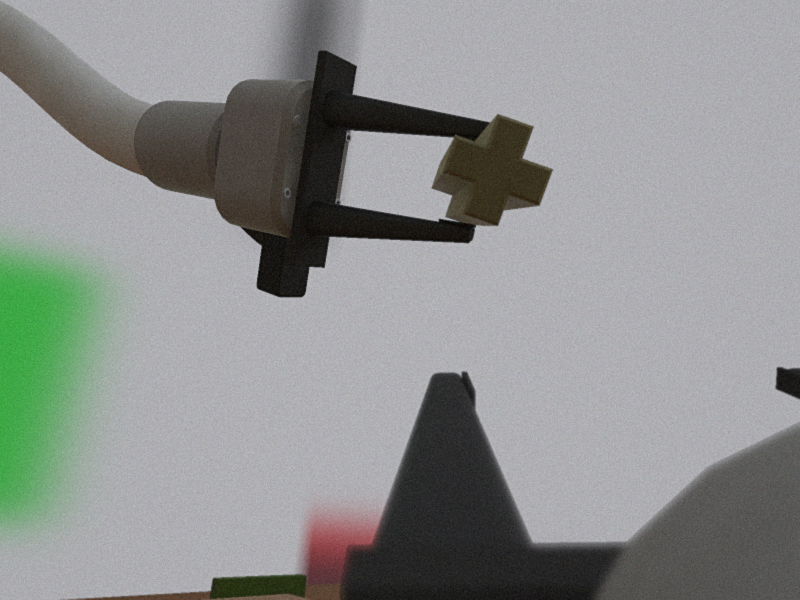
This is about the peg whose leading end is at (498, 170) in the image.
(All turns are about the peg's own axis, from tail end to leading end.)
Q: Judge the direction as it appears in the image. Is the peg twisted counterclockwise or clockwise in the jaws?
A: clockwise

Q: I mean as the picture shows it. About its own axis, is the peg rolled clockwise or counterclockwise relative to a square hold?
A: clockwise

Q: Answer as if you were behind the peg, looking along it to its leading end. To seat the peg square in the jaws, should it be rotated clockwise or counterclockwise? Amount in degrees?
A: clockwise, 9 deg

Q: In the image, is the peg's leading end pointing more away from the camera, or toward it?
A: toward

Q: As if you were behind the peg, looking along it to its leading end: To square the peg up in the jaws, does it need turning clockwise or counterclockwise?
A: clockwise
